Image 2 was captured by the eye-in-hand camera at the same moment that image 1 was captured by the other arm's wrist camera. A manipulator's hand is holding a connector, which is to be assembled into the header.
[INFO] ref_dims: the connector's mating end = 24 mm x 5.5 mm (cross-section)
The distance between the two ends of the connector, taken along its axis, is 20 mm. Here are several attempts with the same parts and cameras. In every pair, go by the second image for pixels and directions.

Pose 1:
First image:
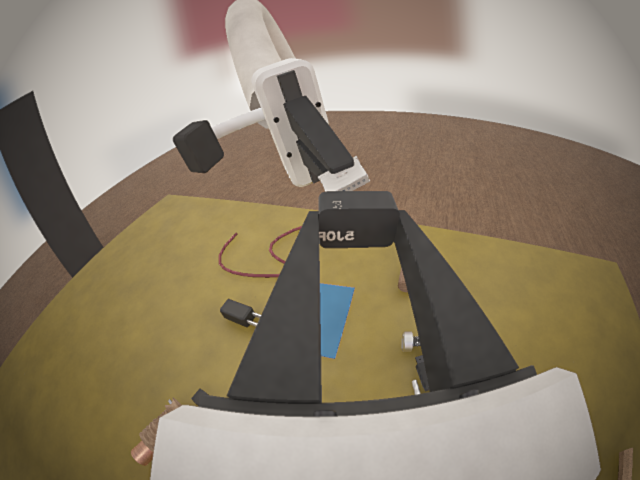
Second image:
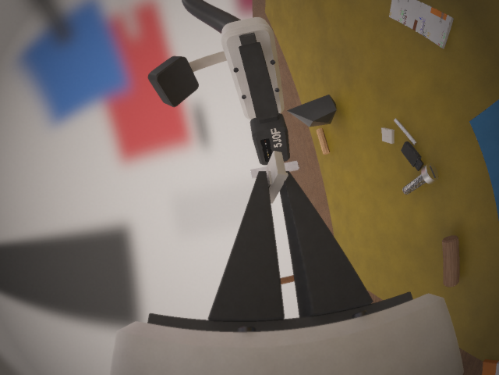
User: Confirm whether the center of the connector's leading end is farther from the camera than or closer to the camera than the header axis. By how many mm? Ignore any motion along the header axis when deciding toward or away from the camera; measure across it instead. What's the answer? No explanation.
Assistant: Closer, 1.7 mm
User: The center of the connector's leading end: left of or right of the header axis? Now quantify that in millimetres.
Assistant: Right, 1.0 mm
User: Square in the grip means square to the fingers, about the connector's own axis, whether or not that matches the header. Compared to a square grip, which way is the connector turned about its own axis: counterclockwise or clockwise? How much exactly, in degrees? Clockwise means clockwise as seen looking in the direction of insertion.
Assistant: Clockwise, 13°
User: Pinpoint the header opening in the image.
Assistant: [267, 151]
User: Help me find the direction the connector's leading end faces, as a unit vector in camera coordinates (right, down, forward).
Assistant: [-0.03, -0.76, 0.65]

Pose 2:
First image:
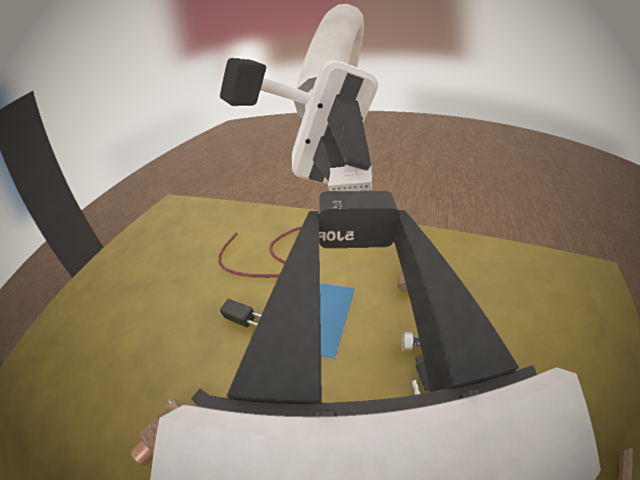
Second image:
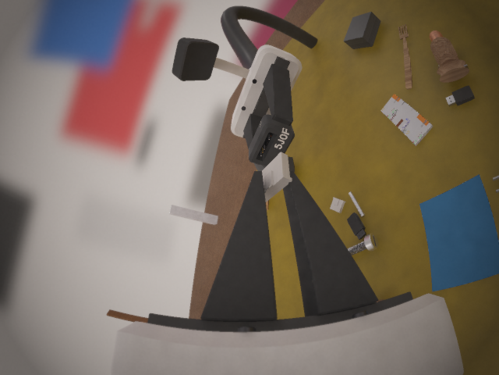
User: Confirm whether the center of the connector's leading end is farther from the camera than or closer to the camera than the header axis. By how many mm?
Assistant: Farther, 1.2 mm
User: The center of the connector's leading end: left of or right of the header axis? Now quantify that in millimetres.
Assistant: Right, 3.2 mm
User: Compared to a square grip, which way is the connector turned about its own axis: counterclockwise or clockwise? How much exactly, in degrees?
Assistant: Clockwise, 29°
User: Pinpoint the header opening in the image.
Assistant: [266, 147]
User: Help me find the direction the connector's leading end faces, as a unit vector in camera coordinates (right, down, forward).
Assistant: [0.05, -0.80, 0.60]

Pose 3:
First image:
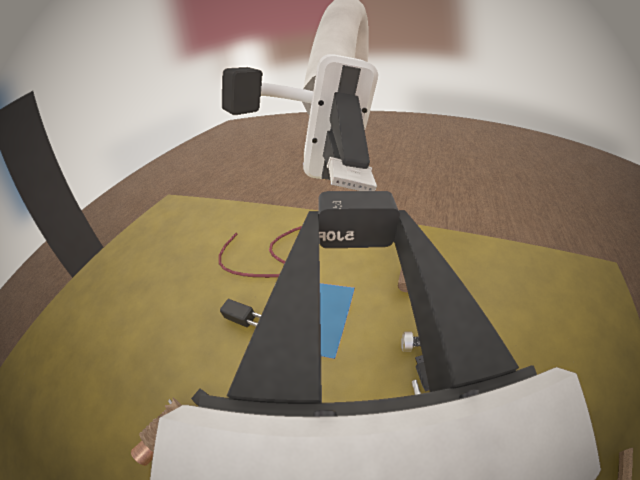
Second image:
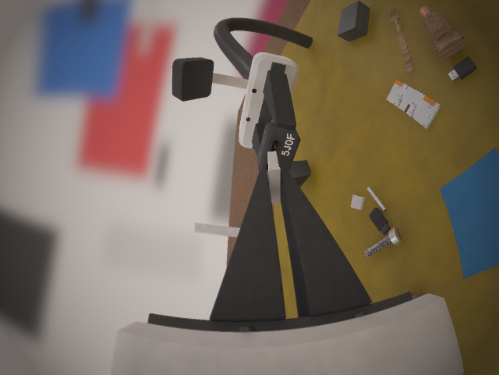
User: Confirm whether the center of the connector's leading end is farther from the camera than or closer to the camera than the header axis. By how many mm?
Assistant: Farther, 0.2 mm
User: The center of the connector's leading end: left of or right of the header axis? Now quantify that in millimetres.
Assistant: Left, 2.0 mm
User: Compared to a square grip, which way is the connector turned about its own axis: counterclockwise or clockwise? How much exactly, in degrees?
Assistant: Counterclockwise, 6°
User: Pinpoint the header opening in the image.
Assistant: [273, 155]
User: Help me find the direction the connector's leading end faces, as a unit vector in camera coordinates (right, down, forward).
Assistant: [0.01, -0.65, 0.76]
